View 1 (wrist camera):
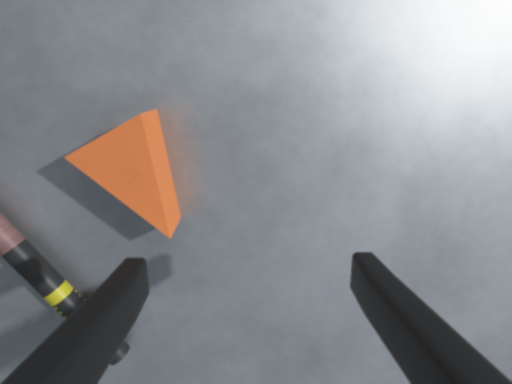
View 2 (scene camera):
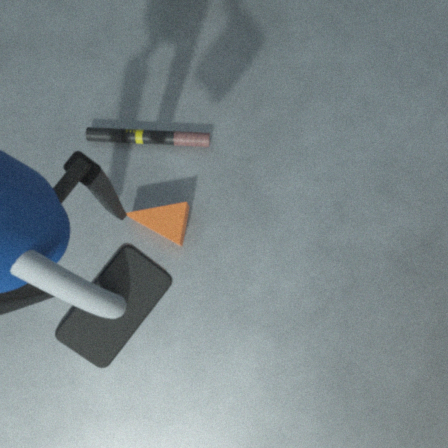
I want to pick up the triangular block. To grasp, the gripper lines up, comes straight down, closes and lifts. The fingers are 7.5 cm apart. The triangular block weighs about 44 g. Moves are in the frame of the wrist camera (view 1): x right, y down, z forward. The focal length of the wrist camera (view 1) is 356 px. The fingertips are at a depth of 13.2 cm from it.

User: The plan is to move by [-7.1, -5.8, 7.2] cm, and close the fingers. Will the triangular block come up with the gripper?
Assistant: Yes.
